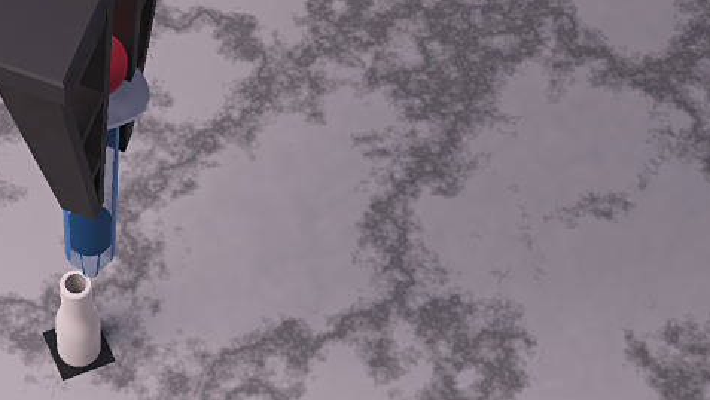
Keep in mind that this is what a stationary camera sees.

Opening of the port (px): [75, 283]
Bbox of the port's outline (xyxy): [64, 273, 87, 293]
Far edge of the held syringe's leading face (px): [90, 263]
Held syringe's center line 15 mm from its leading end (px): [90, 246]
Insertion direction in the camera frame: [0.00, 0.37, 0.93]
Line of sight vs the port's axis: 25.8°
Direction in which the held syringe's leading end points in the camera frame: [-0.01, 0.34, 0.94]
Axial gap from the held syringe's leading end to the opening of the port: 6.5 mm
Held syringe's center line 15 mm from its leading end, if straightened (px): [89, 244]
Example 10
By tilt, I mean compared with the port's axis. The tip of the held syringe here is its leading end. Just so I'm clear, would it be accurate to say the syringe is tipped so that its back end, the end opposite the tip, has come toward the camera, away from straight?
Yes
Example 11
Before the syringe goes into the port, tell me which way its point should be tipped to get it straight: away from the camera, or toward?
Toward
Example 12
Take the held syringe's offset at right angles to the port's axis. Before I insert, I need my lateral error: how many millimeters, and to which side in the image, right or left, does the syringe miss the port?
4.0 mm, right
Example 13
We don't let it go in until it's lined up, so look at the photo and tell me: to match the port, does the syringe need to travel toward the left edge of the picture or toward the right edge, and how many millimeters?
Toward the left edge, 4.0 mm
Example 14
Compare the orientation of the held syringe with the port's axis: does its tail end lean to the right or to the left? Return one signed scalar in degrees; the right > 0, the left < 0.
0.3
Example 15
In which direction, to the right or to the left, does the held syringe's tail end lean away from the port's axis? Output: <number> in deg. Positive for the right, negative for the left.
0.3
